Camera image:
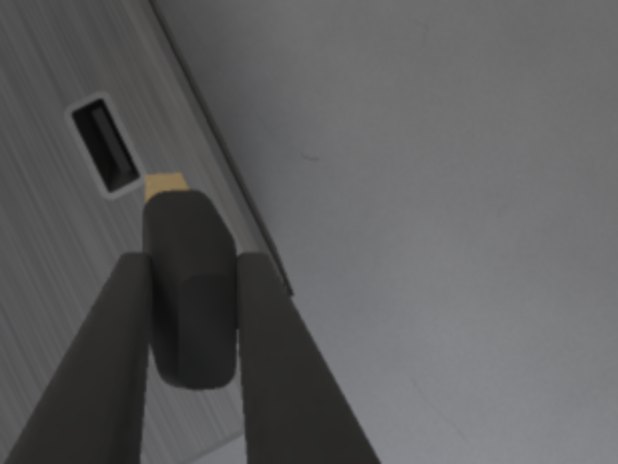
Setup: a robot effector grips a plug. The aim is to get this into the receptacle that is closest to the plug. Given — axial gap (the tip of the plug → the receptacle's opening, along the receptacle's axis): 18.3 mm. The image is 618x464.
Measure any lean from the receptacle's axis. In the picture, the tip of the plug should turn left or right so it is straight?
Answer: right
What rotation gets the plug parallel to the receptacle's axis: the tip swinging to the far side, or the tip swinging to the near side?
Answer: Near side
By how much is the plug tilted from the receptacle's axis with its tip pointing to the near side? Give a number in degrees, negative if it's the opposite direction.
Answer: -2
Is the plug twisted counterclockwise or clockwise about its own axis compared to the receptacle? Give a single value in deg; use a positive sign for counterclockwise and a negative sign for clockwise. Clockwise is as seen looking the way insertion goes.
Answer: -26
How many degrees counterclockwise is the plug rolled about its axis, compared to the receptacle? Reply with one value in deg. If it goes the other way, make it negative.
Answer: -26
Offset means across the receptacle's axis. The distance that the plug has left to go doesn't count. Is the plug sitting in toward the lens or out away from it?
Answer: out
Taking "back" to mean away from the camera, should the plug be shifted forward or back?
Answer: forward
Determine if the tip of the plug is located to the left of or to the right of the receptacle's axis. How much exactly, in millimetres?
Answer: 7.4 mm right
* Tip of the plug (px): (163, 224)
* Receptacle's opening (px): (105, 145)
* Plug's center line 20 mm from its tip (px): (189, 288)
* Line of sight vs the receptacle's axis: 16°
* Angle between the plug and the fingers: 10°
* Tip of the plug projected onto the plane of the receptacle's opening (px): (159, 175)
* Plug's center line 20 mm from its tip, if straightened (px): (170, 297)
